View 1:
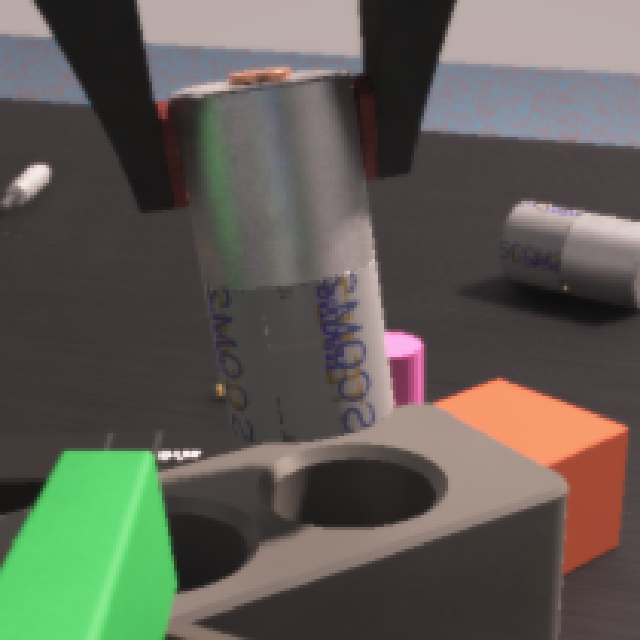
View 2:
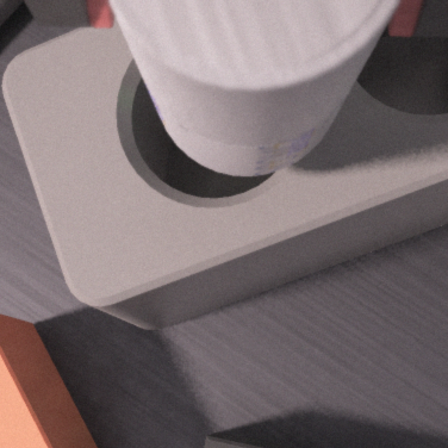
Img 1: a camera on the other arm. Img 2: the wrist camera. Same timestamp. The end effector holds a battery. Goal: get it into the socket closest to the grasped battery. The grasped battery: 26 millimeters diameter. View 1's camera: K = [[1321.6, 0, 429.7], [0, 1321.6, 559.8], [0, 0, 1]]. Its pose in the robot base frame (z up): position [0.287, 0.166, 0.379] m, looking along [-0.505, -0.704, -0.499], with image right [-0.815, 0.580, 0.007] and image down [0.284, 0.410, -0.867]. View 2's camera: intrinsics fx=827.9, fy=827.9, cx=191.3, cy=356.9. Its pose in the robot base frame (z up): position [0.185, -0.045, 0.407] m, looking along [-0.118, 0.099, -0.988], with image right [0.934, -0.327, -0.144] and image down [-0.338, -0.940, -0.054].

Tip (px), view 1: (312, 416)
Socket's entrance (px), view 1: (352, 483)
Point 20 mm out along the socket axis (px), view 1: (350, 368)
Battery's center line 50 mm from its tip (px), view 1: (259, 81)
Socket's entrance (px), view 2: (214, 108)
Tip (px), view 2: (247, 81)
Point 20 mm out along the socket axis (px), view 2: (196, 54)
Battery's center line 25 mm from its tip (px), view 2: (250, 22)
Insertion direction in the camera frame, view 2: [0.14, 0.05, 0.99]
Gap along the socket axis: 12 mm
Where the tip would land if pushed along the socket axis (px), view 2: (253, 112)
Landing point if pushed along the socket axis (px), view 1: (315, 486)

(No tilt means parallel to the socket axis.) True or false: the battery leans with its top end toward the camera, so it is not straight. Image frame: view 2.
True

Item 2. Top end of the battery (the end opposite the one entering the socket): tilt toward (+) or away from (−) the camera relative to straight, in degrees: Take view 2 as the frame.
9°

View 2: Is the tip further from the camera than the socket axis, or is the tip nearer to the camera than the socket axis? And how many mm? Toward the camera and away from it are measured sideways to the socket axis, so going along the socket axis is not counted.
Nearer, 2 mm

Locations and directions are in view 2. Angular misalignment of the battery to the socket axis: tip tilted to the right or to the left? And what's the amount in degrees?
Left, 3°

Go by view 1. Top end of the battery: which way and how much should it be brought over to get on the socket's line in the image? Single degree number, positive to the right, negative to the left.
6°

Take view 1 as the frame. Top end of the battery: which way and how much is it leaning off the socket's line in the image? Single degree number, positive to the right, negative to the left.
-6°
